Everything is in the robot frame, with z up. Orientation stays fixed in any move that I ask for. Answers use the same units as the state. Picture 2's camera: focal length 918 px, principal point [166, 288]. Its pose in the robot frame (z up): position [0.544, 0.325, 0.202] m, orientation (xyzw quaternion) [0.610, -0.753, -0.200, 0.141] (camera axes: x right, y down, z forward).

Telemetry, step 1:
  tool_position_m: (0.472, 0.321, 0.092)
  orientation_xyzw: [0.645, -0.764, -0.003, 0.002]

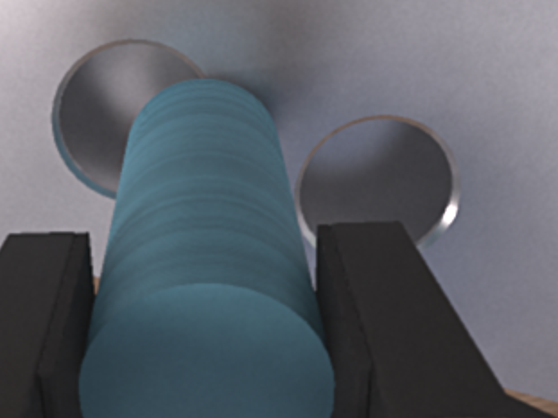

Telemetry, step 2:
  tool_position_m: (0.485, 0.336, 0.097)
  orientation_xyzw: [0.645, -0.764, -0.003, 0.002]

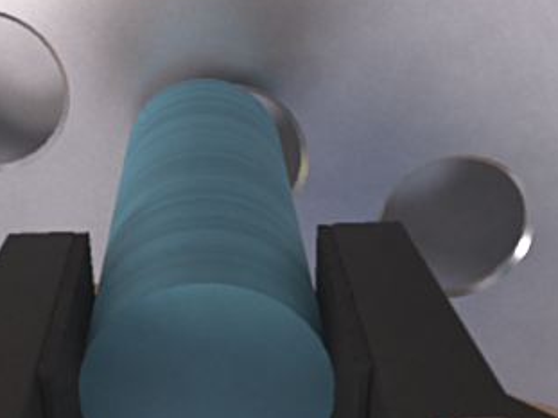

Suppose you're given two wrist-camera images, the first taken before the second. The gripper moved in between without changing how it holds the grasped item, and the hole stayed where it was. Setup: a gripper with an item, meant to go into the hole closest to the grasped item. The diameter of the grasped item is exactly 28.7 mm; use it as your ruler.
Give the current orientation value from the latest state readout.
[0.645, -0.764, -0.003, 0.002]
